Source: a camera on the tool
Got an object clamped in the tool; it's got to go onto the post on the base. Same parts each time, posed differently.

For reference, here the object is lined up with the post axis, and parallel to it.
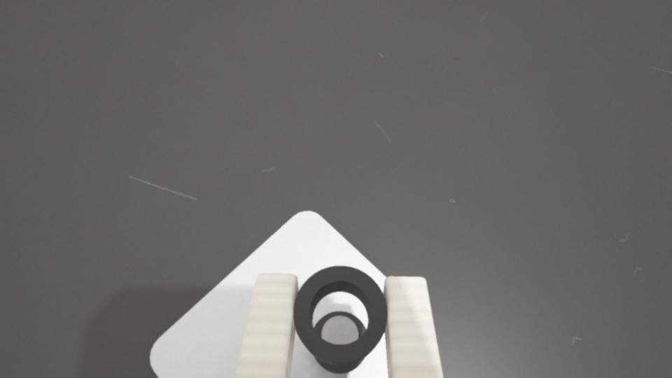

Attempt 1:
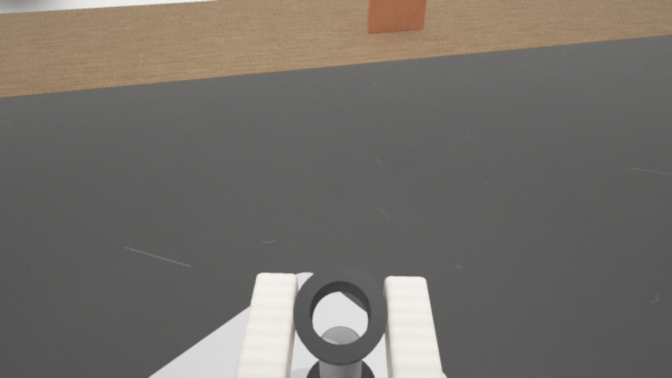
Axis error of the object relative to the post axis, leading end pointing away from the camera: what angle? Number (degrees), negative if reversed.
28.8

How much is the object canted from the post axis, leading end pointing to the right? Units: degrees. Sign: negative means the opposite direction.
-0.2

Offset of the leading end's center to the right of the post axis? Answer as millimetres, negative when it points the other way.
0
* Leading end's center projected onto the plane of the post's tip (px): (340, 345)
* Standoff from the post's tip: 9 mm

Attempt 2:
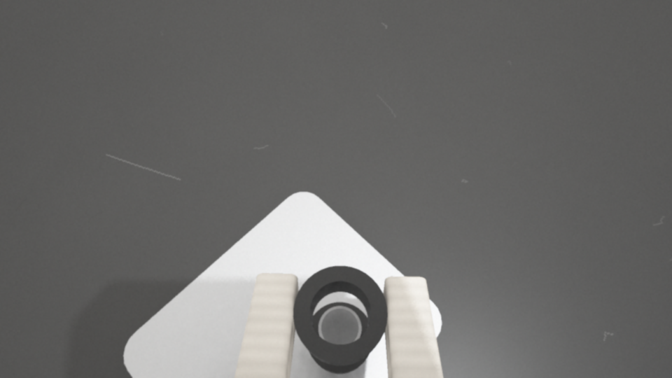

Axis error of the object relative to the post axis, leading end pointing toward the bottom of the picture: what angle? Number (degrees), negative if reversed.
0.0

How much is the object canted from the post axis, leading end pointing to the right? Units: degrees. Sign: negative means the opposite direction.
0.0

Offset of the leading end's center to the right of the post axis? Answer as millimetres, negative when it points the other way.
0
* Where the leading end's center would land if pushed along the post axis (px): (340, 325)

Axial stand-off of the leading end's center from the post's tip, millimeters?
Unclear from nearly end-on: about 1 to 12 mm. A look from the side would help.

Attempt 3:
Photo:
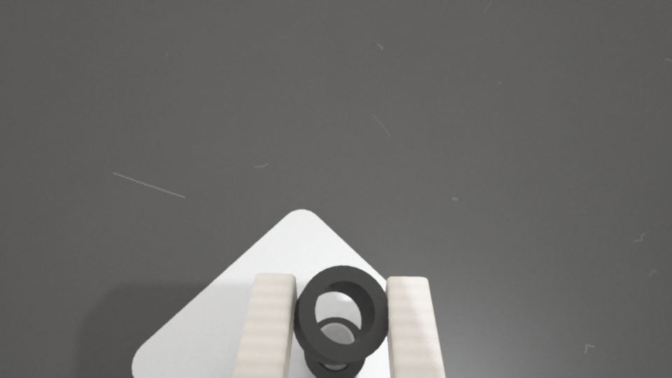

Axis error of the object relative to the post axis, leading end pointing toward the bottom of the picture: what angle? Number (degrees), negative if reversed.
0.6

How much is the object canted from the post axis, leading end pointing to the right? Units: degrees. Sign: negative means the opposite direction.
-12.3

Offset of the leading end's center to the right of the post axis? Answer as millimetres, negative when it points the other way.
0
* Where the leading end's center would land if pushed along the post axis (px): (335, 330)

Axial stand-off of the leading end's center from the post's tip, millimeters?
Unclear from nearly end-on: about 10 to 22 mm. A look from the side would help.

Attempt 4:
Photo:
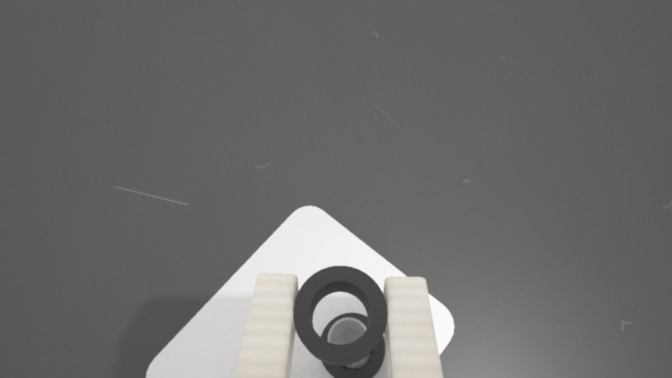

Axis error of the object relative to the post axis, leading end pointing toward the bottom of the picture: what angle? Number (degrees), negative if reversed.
-0.6

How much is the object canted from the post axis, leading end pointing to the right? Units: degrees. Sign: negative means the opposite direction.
-4.3

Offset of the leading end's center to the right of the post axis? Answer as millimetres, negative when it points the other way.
-1
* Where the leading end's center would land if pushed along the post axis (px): (343, 327)

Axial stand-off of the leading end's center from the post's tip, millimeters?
Unclear from nearly end-on: about 4 to 15 mm. A look from the side would help.
